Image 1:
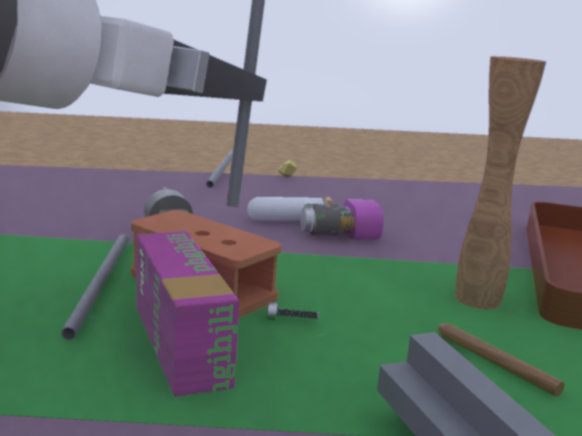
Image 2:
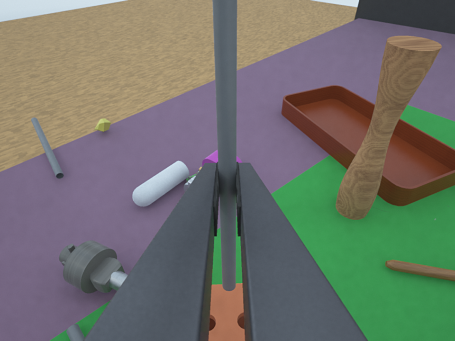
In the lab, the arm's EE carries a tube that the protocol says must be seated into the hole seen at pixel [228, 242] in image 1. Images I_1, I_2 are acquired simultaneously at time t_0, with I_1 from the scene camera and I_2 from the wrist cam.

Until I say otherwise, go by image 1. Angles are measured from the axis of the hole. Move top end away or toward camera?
toward
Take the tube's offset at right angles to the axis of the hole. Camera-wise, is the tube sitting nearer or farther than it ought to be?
farther
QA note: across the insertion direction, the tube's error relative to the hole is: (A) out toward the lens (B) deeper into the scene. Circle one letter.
B
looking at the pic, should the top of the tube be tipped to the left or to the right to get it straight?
left
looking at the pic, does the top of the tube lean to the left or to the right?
right
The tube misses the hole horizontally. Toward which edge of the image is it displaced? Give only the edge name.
right
